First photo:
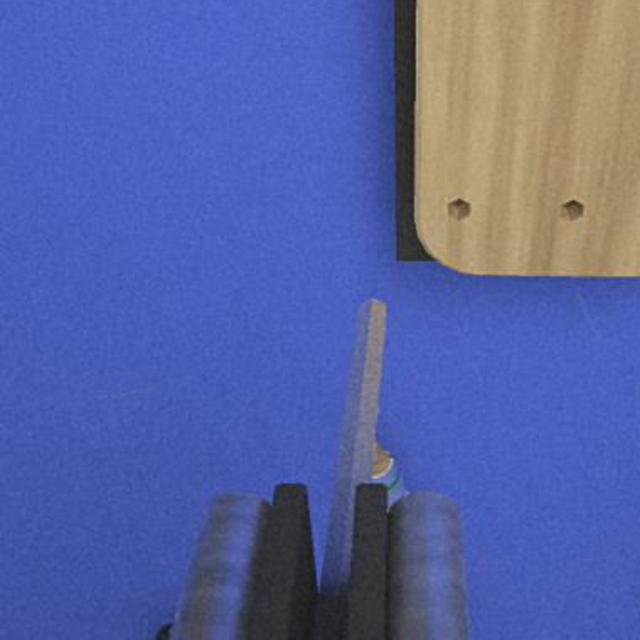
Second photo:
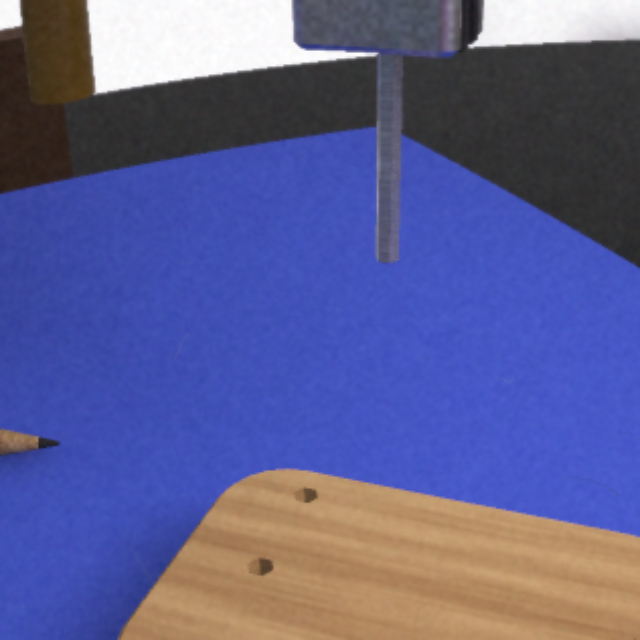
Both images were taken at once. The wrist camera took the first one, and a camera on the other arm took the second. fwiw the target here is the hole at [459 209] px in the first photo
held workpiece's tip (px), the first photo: (373, 309)
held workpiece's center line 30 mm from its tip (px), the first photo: (348, 524)
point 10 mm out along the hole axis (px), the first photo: (461, 242)
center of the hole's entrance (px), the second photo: (305, 495)
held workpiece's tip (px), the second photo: (387, 259)
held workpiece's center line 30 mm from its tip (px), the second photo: (390, 72)
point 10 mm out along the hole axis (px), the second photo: (303, 447)
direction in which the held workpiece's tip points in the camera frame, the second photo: [-0.01, 0.82, 0.57]
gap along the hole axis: 0.0399 m
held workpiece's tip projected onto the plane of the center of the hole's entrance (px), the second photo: (386, 465)
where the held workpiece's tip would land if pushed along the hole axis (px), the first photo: (385, 155)
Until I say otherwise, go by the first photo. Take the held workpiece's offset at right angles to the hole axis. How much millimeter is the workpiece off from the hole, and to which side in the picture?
12.3 mm to the left
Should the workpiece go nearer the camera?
No
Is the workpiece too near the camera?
Yes
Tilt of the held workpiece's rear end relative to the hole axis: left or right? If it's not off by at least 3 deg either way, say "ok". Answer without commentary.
ok
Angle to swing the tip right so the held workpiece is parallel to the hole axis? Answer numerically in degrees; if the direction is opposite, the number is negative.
-1
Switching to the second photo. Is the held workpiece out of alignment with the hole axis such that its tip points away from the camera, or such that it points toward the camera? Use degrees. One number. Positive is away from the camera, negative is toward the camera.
-1
